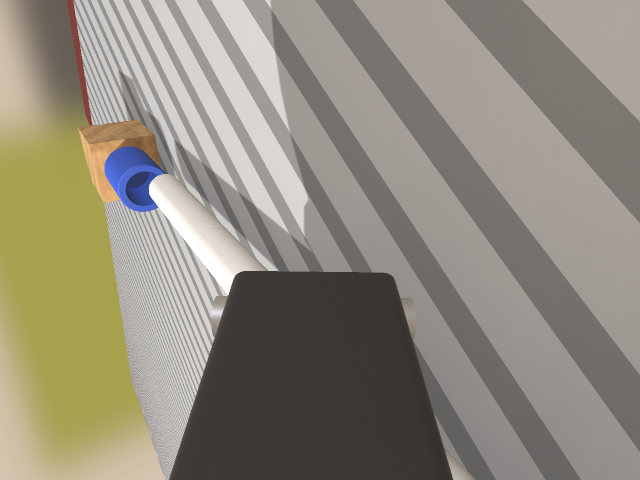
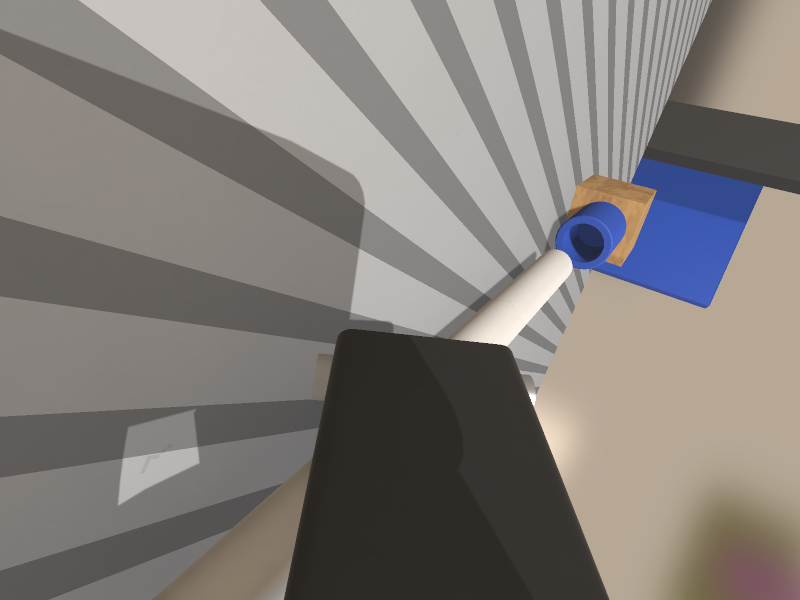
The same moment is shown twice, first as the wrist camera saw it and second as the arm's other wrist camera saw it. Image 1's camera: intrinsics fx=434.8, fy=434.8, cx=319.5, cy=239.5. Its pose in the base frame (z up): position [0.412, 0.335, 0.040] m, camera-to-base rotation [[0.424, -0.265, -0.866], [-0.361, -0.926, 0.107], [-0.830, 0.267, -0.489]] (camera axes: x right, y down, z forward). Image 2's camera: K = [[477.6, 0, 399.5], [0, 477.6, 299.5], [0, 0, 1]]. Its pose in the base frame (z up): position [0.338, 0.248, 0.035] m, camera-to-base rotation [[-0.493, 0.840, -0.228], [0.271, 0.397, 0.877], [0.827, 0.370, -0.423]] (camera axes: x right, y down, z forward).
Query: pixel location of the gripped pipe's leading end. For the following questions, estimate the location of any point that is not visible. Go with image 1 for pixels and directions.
(165,189)

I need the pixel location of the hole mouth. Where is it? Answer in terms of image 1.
(145,188)

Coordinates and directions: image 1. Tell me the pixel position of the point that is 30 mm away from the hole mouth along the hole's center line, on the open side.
(172,223)

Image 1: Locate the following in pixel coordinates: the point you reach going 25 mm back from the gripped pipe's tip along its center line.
(191,219)

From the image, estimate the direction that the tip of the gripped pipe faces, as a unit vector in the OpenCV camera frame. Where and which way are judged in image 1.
[-0.56, -0.42, 0.71]

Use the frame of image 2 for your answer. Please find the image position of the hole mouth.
(582,243)

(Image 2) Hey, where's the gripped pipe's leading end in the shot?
(555,265)

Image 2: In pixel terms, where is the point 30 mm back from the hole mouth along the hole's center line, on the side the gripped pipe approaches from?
(554,272)

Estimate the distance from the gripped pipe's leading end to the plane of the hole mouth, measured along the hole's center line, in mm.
14.1

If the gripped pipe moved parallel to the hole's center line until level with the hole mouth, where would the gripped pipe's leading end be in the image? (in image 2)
(568,252)

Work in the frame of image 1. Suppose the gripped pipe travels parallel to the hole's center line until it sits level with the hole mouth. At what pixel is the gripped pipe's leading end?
(152,175)

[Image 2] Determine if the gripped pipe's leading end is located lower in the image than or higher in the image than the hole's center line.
lower

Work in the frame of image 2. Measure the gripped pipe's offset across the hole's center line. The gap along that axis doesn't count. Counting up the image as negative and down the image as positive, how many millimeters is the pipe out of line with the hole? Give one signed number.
+3.8 mm

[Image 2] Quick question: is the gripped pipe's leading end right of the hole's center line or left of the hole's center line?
left

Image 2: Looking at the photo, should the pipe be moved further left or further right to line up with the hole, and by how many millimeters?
Further right, 4.0 mm

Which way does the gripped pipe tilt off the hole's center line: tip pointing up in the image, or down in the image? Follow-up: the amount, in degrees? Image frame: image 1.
0.0°
